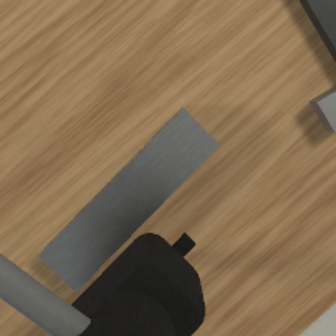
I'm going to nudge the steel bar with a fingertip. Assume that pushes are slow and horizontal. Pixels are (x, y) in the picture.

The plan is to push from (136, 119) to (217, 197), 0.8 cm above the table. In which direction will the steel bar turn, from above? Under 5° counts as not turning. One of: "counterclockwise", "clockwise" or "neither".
clockwise
